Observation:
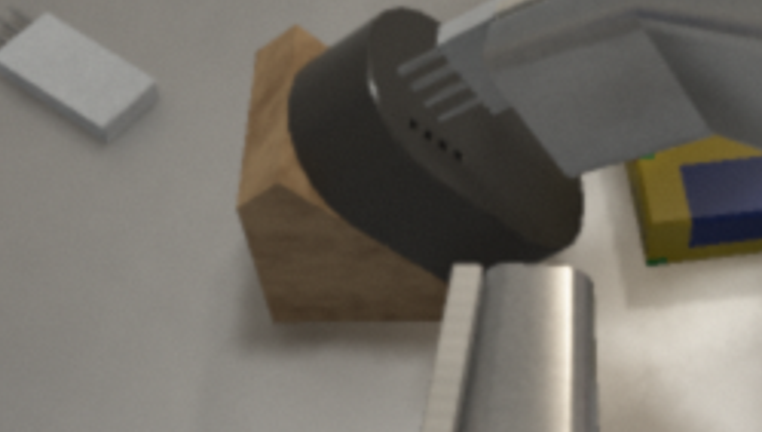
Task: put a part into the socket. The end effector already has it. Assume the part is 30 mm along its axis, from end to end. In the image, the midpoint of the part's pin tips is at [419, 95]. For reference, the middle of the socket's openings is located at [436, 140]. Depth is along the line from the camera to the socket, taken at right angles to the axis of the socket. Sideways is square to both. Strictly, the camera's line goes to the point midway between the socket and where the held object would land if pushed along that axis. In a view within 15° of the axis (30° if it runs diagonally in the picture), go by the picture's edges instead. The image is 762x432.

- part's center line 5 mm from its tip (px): [454, 77]
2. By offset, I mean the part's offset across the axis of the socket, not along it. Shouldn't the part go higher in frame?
No
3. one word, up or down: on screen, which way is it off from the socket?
up
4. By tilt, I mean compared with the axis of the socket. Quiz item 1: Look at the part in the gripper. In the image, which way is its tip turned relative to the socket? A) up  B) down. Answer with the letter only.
A
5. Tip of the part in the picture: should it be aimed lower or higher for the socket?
lower
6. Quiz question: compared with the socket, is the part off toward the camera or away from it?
Toward it
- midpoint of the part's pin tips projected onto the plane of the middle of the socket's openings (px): [395, 110]
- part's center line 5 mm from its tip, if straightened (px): [450, 76]
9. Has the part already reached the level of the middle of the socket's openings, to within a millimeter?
no
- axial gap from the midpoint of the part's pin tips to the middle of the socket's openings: 4.0 mm
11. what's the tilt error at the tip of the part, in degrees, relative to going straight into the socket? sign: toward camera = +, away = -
+8°
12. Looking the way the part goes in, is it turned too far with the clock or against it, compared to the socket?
With it
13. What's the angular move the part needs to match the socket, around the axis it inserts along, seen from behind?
11 degrees counterclockwise
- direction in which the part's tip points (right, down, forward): [-0.85, 0.33, 0.41]
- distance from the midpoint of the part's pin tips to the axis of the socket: 6.9 mm
